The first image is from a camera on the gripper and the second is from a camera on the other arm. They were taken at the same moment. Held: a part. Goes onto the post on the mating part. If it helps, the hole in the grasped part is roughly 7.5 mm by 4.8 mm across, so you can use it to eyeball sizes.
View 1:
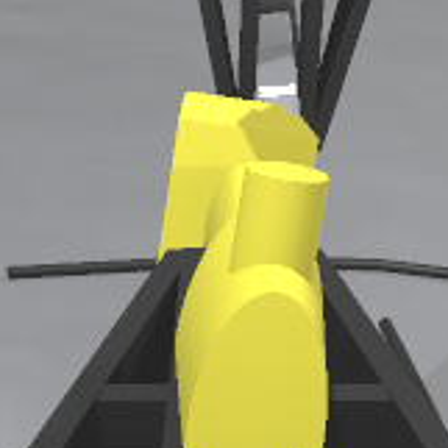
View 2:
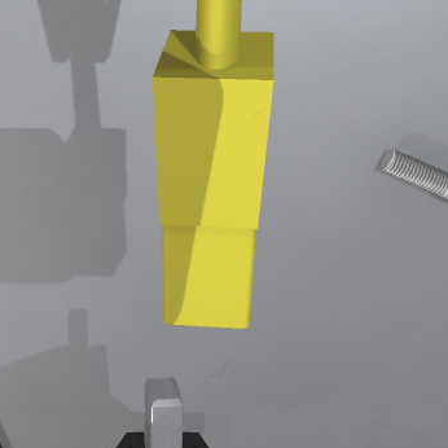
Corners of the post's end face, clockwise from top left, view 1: [260, 93], [294, 90], [298, 146], [265, 149]

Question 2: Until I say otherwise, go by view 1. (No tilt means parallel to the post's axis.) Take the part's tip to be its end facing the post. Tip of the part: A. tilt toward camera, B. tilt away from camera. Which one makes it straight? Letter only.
A

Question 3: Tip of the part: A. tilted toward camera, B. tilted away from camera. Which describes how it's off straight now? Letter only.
B
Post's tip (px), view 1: [279, 120]
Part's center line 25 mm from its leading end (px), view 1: [232, 217]
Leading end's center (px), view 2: [209, 299]

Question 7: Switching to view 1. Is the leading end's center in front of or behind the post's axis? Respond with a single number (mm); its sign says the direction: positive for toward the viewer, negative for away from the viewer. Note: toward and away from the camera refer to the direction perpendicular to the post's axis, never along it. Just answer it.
0
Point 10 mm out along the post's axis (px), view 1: [281, 151]

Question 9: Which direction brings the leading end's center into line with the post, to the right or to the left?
Right

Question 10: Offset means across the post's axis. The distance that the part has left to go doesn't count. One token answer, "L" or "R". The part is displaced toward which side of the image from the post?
L

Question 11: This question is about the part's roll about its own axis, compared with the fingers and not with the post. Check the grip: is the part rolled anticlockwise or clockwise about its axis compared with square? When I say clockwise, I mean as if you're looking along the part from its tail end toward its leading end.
Clockwise

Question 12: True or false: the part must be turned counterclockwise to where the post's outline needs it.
True

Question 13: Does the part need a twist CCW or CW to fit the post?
It needs a 14° twist CCW.
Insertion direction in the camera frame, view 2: [-0.01, 0.87, 0.50]
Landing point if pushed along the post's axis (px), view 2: [204, 387]
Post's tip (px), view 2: [163, 388]
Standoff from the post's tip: 13 mm
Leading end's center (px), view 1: [226, 162]
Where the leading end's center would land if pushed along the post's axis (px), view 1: [227, 122]

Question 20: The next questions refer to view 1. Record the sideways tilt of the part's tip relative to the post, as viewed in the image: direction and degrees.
Left, 2°
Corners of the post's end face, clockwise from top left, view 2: [147, 377], [173, 376], [180, 399], [153, 401]
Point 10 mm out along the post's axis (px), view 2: [164, 319]

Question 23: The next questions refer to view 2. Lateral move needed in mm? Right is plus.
-5 mm

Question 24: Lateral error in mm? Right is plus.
5 mm

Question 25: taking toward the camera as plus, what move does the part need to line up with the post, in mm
+1 mm

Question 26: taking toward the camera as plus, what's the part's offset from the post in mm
-1 mm
